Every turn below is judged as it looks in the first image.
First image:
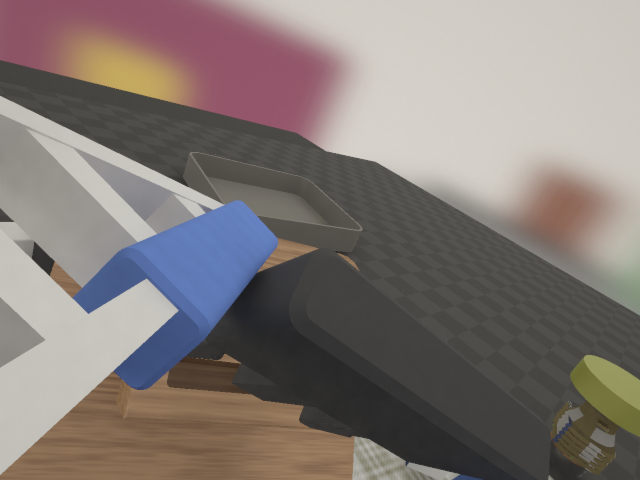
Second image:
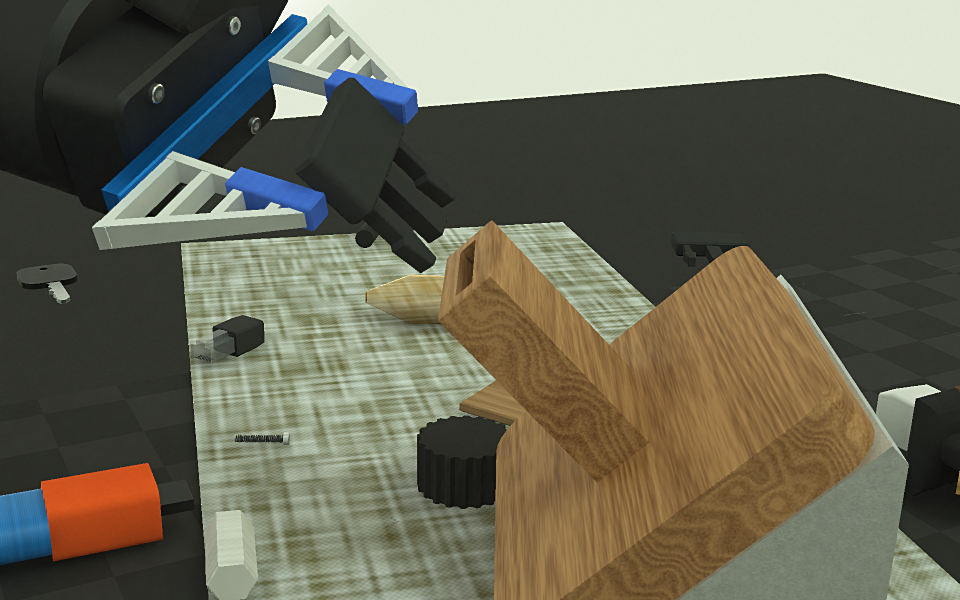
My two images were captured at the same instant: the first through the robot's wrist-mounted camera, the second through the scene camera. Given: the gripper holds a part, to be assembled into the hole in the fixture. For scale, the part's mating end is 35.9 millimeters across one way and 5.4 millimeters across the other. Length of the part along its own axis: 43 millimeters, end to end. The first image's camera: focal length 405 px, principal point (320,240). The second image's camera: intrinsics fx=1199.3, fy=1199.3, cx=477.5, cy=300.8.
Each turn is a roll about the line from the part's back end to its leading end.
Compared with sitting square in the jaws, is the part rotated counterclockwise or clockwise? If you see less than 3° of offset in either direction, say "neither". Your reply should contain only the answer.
Counterclockwise

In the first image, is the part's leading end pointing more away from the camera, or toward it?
Away

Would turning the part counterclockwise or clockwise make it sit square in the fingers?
Clockwise
